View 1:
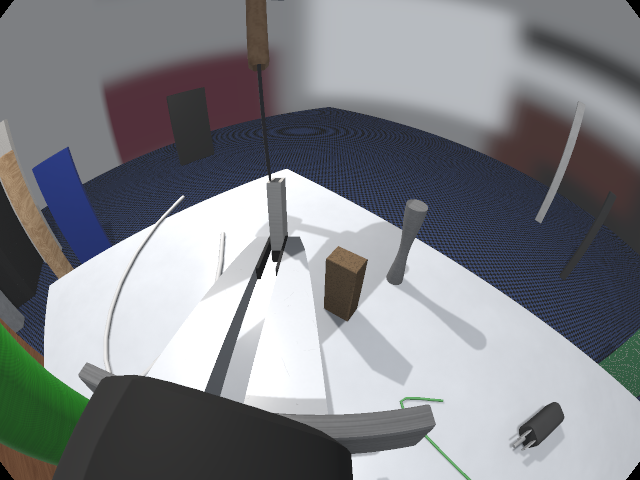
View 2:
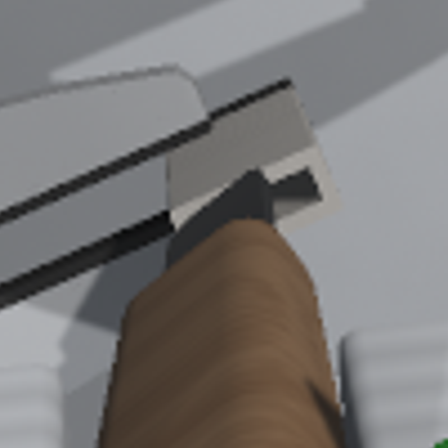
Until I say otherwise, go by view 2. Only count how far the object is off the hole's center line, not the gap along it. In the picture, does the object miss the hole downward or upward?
It misses upward in the picture.
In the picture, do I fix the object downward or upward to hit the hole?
Fix it downward in the picture.
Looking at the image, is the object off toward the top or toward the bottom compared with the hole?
It's off toward the top of the image.
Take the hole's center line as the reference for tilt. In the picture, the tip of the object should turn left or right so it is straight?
left
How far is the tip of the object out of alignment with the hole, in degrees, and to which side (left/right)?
2 degrees, right
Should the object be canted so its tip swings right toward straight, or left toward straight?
Left
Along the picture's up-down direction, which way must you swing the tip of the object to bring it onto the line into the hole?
Upward
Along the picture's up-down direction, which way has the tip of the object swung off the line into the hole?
Downward
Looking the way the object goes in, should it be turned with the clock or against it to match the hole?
With it
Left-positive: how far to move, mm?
-3.8 mm
